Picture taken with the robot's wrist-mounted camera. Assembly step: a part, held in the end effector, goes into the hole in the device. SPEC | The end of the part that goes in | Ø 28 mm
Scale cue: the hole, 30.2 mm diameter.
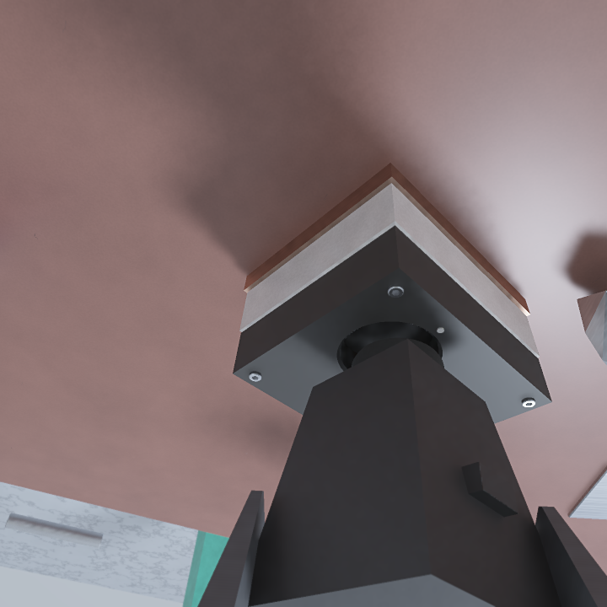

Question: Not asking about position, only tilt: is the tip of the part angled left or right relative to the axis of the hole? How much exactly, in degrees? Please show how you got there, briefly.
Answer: Tip at [397, 365]
50 mm back along its center line: [402, 530]
If it were straight, that would be at [409, 530]
The difference has a component of 6.9 px left
At about 4.22 px/mm, that's 6.9 / 4.22 = 1.6 mm
Its rear end leans asin(1.6 / 50) = 2° that way, so its tip points right
Final answer: right, 2°

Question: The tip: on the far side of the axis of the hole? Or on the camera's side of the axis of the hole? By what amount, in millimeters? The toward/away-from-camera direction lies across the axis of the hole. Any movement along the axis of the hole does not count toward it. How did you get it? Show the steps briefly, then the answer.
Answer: Tip at [397, 365], hole at [388, 356]
Gap along the axis ≈ 1.7 mm
Pushed straight in, it lands at [396, 361]
Its miss has a component of 5.1 px away from the camera
Scale that way ≈ 2.01 px/mm
Offset = 5.1 / 2.01 = 2.5 mm
Final answer: far side, 2.5 mm

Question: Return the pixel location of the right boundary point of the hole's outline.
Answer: [439, 354]

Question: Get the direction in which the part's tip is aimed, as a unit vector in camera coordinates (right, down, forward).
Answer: [0.11, -0.71, 0.69]

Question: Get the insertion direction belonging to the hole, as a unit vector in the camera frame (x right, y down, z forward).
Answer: [0.08, -0.71, 0.70]

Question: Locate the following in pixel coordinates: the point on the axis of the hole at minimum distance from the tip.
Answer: [389, 361]
